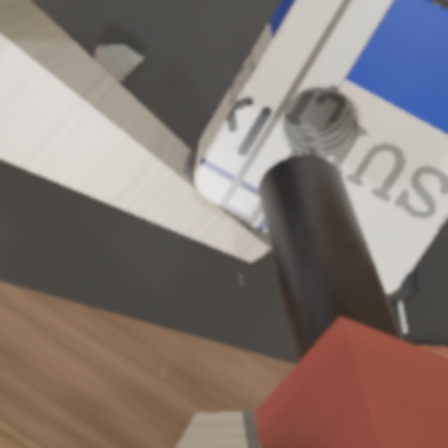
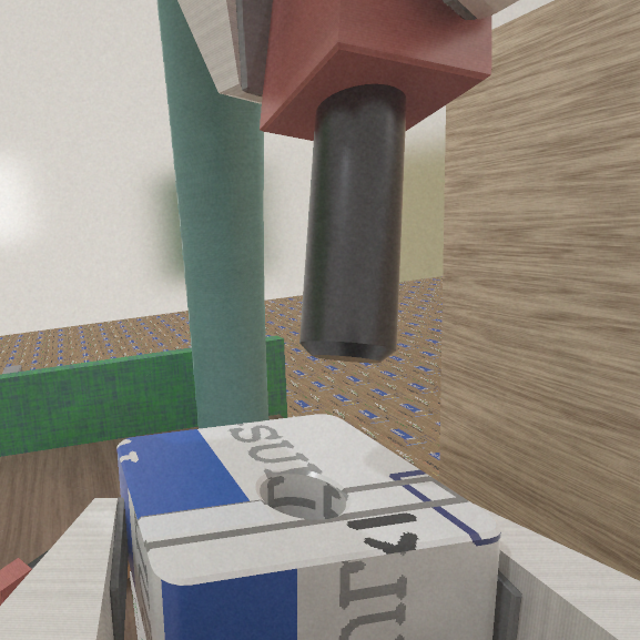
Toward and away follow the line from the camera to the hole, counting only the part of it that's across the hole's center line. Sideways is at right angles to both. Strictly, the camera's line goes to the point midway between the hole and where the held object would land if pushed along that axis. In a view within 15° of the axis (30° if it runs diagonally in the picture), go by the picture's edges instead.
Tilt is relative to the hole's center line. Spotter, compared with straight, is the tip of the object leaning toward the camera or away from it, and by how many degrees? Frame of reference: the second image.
Toward the camera, 21°
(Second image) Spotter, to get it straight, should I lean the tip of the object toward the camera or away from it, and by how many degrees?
Away from the camera, 21°
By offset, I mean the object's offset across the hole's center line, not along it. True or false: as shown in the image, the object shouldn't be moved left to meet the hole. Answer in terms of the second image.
False
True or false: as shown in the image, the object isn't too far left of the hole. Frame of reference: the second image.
True
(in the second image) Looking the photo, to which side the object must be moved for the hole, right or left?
Left
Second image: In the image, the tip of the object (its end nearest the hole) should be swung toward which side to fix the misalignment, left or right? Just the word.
right
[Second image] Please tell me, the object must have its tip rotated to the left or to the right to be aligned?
To the right.
